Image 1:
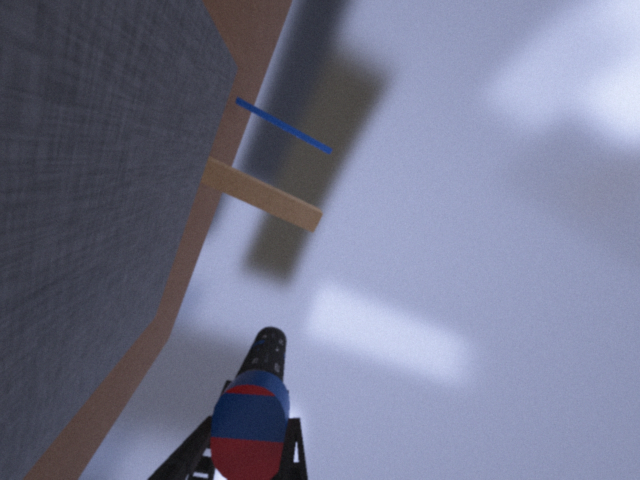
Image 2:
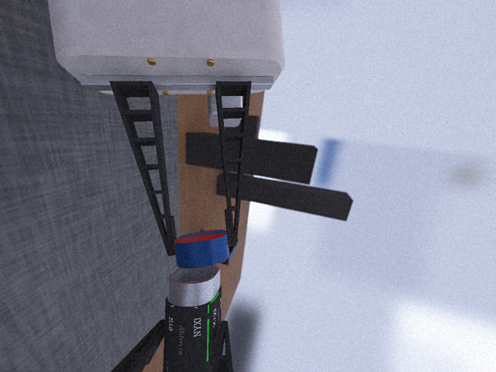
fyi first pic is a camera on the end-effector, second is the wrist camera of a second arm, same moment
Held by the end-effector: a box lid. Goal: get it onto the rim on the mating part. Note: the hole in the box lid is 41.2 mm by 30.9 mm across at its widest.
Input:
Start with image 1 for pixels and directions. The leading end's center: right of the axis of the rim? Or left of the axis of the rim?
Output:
Right
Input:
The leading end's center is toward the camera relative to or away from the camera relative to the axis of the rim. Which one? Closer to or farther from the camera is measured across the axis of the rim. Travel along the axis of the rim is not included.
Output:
Toward
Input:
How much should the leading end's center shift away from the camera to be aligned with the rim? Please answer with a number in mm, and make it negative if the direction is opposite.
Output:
6
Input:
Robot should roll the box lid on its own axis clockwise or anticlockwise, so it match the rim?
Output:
clockwise
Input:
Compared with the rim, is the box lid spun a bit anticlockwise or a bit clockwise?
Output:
anticlockwise
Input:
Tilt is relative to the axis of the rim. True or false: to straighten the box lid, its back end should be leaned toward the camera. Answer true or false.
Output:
true
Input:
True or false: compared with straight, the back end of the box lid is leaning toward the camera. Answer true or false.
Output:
false
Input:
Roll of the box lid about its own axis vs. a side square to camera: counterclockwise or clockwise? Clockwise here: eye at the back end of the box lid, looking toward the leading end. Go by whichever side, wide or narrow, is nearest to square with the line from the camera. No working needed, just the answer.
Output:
Counterclockwise
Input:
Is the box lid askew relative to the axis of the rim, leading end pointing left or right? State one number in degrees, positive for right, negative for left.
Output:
7
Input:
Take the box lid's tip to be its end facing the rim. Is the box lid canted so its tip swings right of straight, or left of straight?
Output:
Right
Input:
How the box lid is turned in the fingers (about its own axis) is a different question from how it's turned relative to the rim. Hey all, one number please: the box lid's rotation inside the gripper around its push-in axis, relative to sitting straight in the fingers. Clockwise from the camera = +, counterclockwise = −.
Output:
3°
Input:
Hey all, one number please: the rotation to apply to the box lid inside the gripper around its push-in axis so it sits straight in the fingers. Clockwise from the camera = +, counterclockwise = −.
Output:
-3°
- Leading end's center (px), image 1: [256, 413]
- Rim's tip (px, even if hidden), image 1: [249, 414]
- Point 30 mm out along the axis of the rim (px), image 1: [237, 455]
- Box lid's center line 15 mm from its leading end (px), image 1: [248, 433]
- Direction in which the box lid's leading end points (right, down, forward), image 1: [0.05, 0.06, 1.00]
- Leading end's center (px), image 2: [204, 256]
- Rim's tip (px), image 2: [196, 271]
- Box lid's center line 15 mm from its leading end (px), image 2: [202, 236]
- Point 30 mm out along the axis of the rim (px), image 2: [197, 228]
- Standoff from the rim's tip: 9 mm
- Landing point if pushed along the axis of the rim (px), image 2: [204, 269]
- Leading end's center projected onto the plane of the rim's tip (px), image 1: [258, 404]
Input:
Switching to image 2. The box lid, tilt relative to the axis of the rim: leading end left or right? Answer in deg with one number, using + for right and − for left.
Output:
7
